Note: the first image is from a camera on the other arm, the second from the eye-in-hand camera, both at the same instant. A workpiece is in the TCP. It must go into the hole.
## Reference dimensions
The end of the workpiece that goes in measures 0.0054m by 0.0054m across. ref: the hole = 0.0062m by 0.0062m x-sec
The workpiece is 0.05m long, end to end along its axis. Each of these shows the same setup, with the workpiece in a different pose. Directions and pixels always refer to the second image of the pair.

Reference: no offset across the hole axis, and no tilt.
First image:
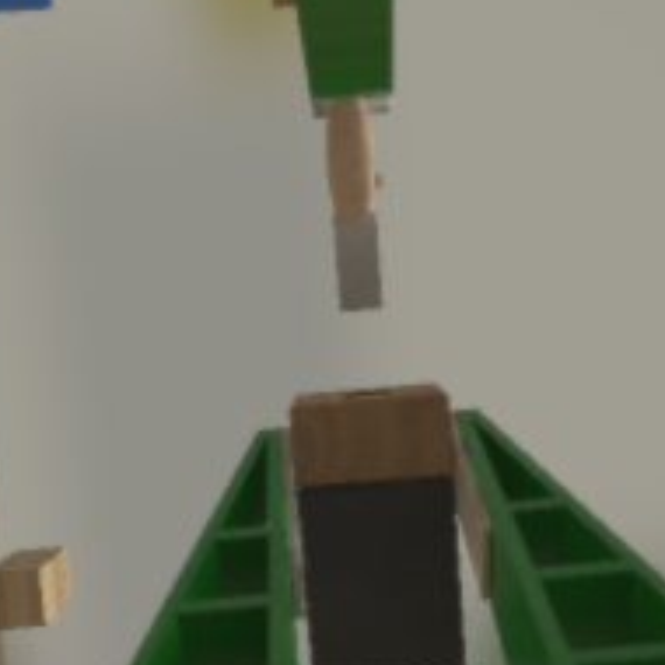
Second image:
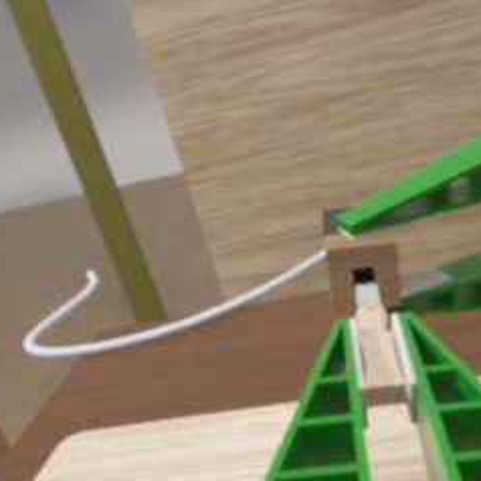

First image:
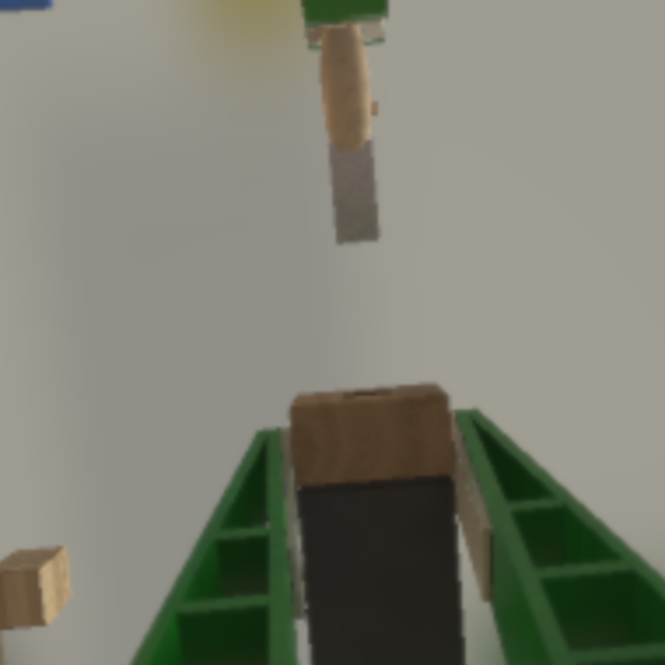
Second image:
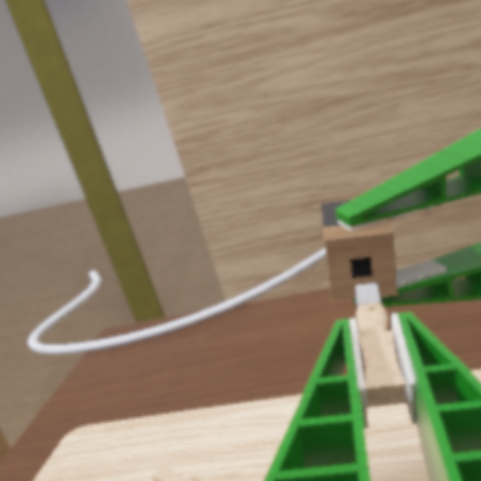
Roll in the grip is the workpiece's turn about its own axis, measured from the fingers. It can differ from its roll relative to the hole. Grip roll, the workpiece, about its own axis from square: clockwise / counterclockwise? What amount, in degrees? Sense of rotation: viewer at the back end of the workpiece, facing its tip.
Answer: 0 degrees
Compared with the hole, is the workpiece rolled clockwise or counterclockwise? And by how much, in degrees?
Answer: 0 degrees
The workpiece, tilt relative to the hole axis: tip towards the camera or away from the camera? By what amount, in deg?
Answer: 0 degrees
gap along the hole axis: 19.2 mm

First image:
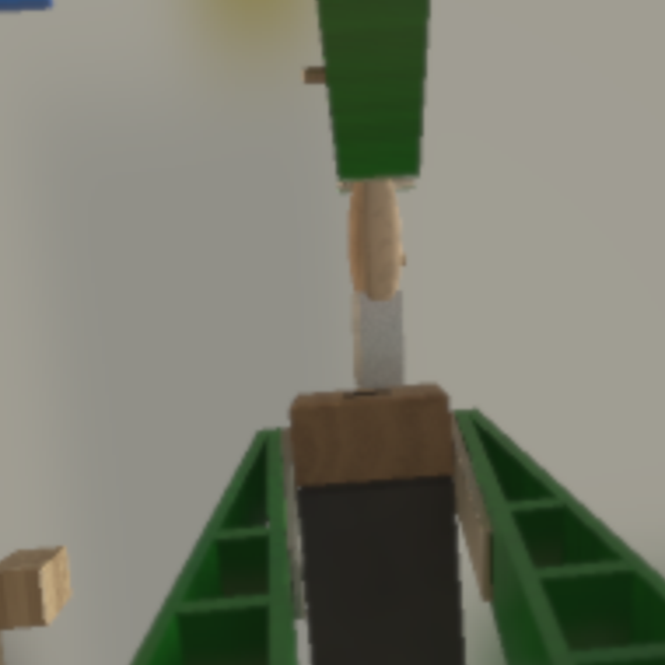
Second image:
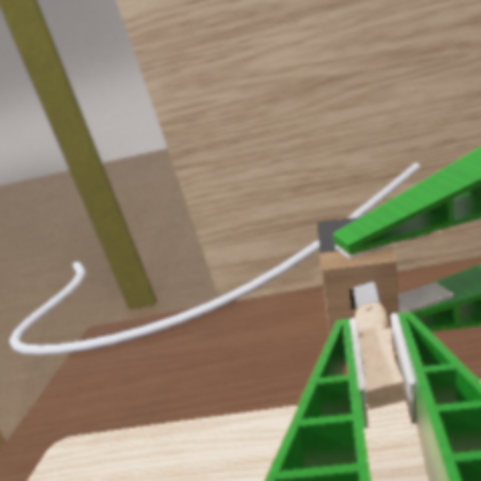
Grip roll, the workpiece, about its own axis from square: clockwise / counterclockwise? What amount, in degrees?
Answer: counterclockwise, 11 degrees
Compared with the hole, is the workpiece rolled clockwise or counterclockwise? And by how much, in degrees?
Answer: counterclockwise, 11 degrees
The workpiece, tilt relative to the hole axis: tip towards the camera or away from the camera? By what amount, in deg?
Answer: away, 2 degrees
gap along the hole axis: 0.8 mm

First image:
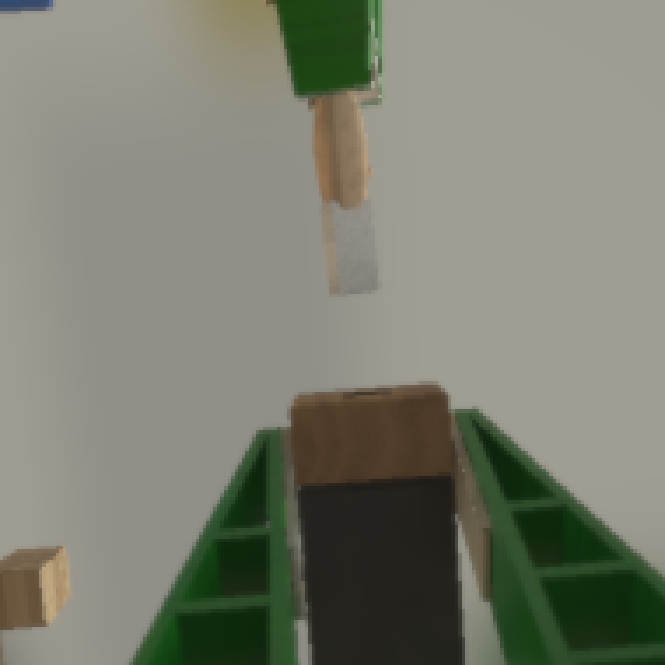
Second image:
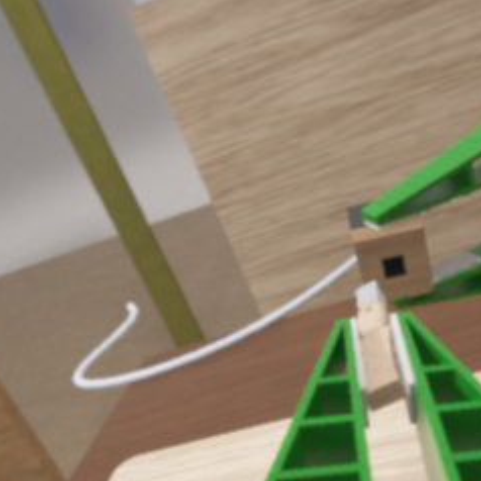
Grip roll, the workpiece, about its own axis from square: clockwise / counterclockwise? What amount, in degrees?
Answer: counterclockwise, 23 degrees
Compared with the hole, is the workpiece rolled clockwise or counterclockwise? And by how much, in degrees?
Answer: counterclockwise, 16 degrees
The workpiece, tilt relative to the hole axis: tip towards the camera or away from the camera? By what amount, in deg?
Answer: towards, 1 degree
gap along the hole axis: 12.9 mm

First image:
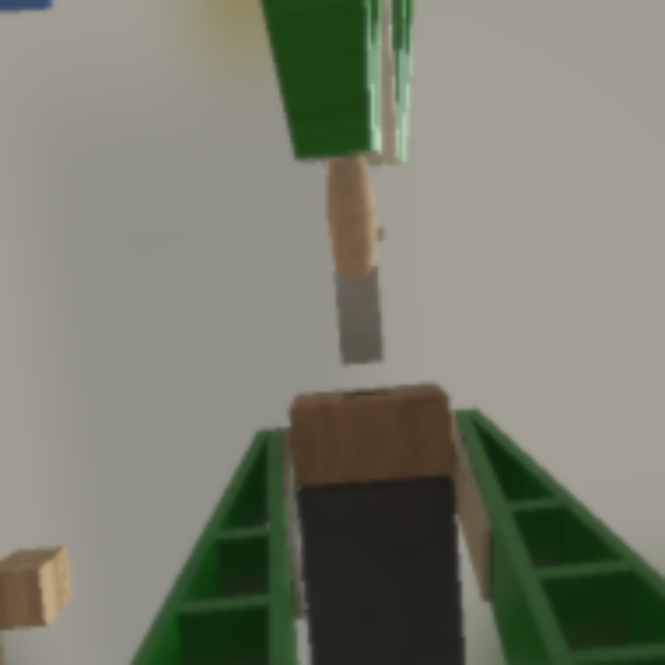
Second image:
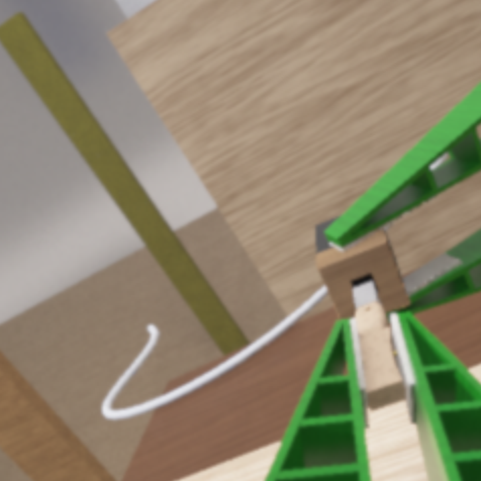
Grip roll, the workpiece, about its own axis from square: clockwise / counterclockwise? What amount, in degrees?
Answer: counterclockwise, 16 degrees
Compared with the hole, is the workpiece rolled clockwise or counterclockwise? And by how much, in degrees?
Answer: 0 degrees
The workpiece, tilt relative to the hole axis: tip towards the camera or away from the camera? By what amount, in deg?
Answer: 0 degrees
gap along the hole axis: 4.0 mm
